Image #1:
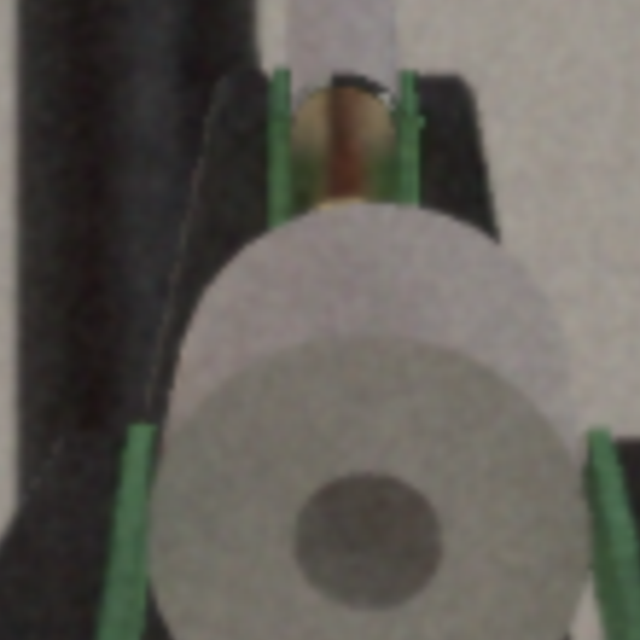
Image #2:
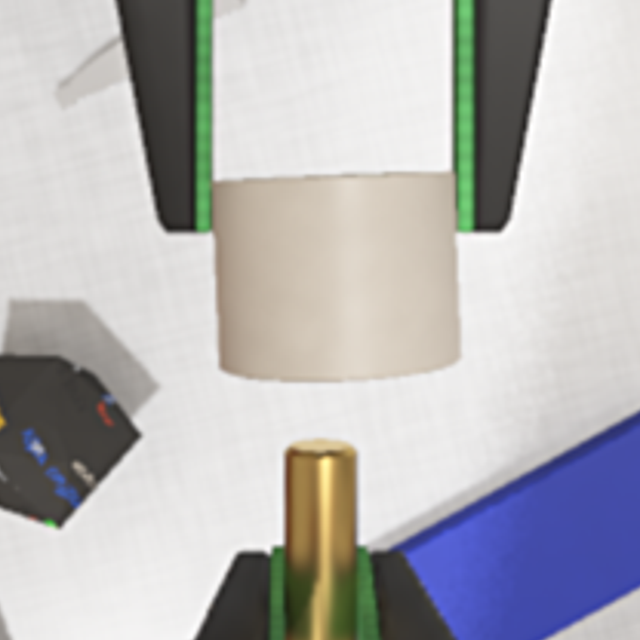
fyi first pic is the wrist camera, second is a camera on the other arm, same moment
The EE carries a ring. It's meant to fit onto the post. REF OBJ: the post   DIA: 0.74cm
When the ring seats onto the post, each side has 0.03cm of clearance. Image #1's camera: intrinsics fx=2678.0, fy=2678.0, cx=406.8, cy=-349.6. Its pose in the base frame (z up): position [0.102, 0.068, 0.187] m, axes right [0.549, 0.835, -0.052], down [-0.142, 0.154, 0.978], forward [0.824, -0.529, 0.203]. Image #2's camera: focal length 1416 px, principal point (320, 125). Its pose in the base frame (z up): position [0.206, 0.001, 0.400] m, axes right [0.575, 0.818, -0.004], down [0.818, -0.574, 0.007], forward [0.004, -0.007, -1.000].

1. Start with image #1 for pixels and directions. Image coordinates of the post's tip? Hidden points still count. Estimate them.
(345, 259)

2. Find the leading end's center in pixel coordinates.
(375, 388)

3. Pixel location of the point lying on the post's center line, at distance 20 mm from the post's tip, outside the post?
(349, 403)

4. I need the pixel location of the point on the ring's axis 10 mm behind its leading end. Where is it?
(371, 468)

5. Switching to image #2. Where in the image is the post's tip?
(320, 444)

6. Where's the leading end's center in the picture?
(340, 363)

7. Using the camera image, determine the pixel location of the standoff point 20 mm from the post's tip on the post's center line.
(320, 245)

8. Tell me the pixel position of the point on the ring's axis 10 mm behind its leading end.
(336, 260)

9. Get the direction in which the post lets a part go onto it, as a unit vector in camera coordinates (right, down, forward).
[0.00, 1.00, -0.02]

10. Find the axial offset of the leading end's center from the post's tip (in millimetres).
8.8

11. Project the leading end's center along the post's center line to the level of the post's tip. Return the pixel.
(340, 453)

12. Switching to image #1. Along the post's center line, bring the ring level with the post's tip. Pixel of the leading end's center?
(372, 326)

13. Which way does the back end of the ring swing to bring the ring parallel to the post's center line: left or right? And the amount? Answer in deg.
2° right

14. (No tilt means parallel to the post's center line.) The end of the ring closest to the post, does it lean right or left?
It leans right.

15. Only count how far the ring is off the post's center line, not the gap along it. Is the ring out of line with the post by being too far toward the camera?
No

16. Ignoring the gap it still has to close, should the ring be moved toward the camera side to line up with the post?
Yes

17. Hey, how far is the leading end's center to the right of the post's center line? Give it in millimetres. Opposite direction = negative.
1.5
